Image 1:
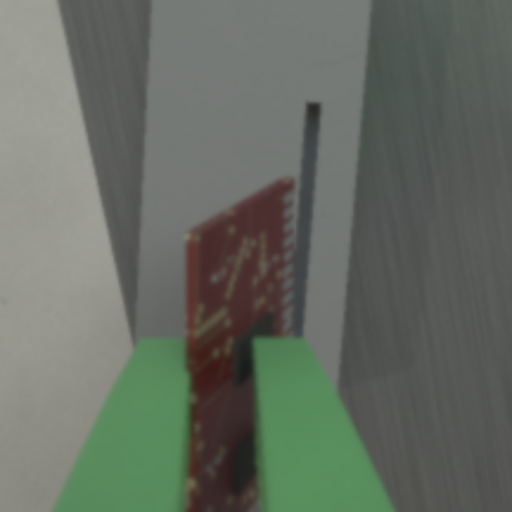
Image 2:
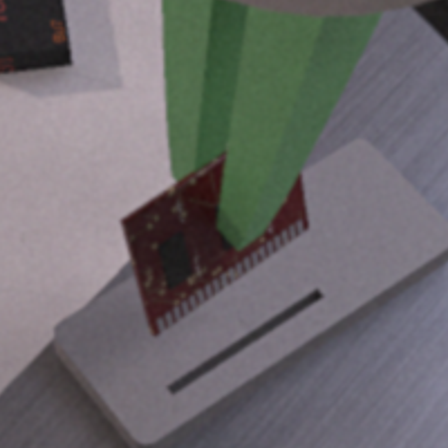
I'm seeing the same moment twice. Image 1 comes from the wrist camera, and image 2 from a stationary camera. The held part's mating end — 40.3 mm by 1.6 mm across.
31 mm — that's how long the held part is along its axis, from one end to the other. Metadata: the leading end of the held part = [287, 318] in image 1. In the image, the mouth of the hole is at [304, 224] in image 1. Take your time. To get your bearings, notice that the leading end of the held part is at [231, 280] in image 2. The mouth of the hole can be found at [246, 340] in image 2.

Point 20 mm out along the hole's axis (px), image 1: [296, 262]
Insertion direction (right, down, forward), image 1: [0.14, -0.16, 0.98]
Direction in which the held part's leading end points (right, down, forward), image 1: [0.41, -0.13, 0.90]
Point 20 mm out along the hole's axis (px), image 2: [250, 293]
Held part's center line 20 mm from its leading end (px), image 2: [216, 207]
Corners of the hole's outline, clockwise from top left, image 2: [165, 386], [317, 288], [324, 296], [172, 395]
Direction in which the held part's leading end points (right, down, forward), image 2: [0.15, 0.67, 0.72]
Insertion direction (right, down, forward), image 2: [-0.02, 0.50, 0.87]
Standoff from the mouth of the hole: 29.7 mm
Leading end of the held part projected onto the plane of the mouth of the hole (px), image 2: [228, 352]
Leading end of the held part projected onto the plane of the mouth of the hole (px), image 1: [300, 252]
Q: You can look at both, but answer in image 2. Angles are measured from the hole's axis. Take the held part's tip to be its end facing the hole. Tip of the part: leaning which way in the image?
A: Right
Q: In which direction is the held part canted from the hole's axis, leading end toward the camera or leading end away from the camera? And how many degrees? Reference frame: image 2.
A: 12 deg toward
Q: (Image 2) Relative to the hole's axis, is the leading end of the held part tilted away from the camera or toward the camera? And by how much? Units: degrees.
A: 12 deg toward
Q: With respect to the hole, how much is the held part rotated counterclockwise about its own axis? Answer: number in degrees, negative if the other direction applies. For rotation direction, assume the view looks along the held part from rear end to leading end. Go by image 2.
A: 4
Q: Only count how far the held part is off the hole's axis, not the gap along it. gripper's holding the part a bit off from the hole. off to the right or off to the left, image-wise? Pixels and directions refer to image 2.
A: to the left
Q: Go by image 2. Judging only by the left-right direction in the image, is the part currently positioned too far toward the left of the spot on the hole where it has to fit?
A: Yes
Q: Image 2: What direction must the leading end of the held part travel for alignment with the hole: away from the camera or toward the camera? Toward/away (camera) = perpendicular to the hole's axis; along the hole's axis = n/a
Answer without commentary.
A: Away
